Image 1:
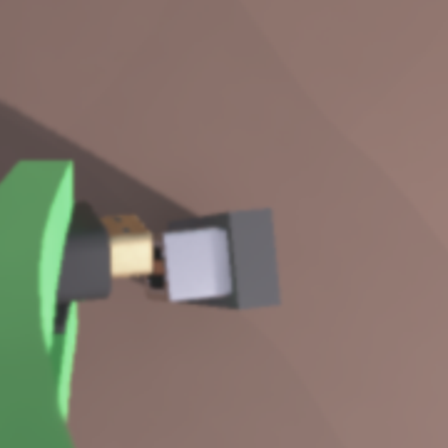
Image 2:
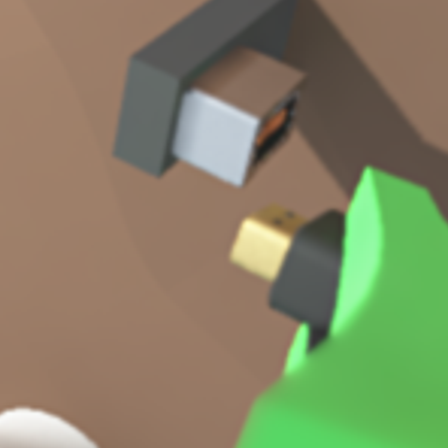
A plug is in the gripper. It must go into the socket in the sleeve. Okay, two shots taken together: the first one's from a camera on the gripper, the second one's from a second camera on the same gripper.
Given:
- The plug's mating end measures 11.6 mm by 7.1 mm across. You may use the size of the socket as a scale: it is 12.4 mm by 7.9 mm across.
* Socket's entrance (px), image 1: (154, 267)
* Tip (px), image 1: (142, 243)
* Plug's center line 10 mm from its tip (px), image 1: (82, 249)
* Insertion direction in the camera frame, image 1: [0.97, -0.11, 0.23]
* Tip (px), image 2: (251, 231)
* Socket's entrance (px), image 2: (274, 130)
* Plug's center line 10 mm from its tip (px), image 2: (317, 263)
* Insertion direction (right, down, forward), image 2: [-0.89, -0.41, 0.20]
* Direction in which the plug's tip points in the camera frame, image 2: [-0.89, -0.41, 0.20]
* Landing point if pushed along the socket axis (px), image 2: (212, 211)
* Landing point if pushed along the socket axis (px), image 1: (178, 240)

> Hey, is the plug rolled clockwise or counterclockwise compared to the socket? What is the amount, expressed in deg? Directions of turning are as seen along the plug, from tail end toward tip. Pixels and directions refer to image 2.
Clockwise, 22°

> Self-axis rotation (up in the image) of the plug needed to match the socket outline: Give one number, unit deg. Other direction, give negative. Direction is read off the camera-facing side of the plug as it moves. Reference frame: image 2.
-22

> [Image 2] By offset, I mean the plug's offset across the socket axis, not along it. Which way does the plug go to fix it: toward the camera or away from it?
Away from the camera, 10.6 mm.

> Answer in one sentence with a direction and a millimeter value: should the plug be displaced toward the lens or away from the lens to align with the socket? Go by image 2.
It should be displaced 10.6 mm away from the lens.

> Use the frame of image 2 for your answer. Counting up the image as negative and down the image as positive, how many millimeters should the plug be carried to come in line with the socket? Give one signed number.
-13.9 mm

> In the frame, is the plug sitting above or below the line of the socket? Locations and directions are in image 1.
Above
